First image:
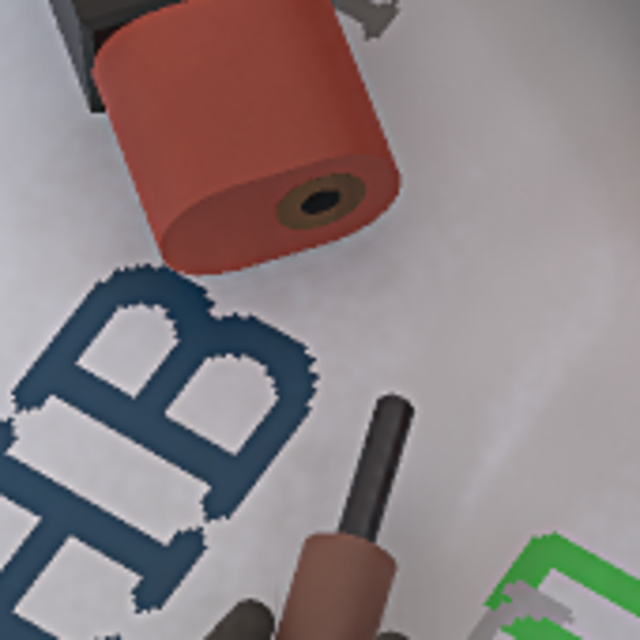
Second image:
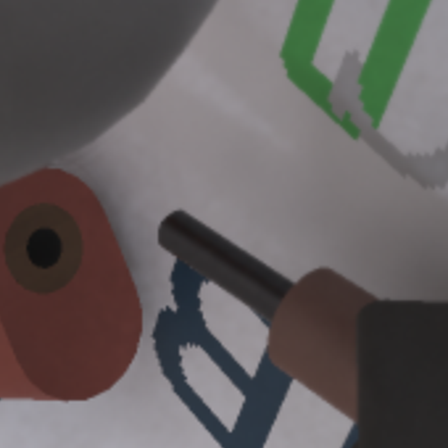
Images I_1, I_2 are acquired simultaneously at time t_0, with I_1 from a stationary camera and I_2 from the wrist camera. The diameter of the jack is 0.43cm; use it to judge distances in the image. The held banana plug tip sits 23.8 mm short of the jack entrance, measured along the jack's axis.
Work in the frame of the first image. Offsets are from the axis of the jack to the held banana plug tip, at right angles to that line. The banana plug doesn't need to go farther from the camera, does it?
No, it doesn't.

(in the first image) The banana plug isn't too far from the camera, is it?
Yes, it is.

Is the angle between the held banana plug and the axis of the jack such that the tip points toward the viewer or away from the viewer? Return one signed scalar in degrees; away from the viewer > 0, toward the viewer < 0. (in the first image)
6

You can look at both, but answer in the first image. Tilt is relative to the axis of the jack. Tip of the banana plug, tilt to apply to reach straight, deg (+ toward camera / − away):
6°

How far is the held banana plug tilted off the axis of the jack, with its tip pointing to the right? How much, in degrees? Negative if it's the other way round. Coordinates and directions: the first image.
33

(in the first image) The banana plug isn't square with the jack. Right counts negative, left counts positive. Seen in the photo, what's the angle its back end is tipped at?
33°
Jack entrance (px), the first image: (321, 201)
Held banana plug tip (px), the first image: (397, 401)
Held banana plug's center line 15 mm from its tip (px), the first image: (358, 530)
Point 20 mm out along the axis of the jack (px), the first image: (384, 364)
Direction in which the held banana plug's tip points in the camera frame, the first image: [0.23, -0.88, 0.43]
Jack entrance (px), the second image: (44, 247)
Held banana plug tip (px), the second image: (168, 226)
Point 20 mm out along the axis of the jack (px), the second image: (139, 234)
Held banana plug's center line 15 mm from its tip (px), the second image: (280, 301)
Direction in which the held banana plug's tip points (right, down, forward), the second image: [-0.71, -0.29, 0.64]
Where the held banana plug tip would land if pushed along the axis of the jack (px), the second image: (52, 243)
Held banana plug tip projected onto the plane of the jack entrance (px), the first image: (321, 207)

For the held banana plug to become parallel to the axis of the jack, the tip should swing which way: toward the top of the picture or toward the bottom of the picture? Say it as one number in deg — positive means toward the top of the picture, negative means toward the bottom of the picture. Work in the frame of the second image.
-32

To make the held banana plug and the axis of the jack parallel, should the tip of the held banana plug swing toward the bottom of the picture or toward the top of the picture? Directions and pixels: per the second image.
Down

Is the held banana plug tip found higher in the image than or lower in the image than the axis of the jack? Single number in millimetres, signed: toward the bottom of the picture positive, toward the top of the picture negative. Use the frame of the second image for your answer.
-0.4

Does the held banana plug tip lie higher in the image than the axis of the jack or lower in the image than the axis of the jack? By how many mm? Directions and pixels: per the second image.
0.4 mm higher
